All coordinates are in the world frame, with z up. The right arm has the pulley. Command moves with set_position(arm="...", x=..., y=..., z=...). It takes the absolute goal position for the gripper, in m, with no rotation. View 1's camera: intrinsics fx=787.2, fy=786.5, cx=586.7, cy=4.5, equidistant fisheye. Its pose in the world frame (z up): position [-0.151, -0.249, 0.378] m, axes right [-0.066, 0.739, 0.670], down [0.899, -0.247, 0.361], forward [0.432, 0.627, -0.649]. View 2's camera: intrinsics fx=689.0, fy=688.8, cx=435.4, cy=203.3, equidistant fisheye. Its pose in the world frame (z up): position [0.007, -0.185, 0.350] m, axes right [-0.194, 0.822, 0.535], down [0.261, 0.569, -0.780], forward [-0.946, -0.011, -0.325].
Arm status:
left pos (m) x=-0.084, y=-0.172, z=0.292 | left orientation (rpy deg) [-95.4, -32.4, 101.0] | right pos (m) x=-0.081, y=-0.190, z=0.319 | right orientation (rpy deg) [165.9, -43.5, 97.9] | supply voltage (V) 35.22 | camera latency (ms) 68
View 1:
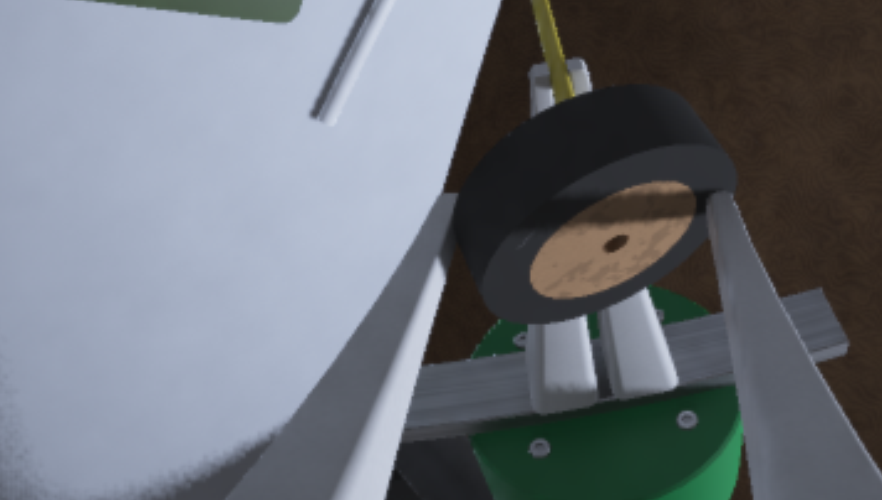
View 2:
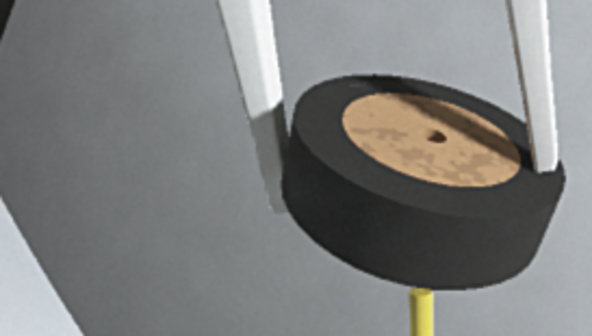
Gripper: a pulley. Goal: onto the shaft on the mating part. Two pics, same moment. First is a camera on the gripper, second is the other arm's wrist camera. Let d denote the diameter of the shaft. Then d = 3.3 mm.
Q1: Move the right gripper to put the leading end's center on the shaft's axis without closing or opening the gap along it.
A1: set_position(arm="right", x=-0.080, y=-0.189, z=0.320)
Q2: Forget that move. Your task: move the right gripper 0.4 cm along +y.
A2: set_position(arm="right", x=-0.081, y=-0.186, z=0.319)
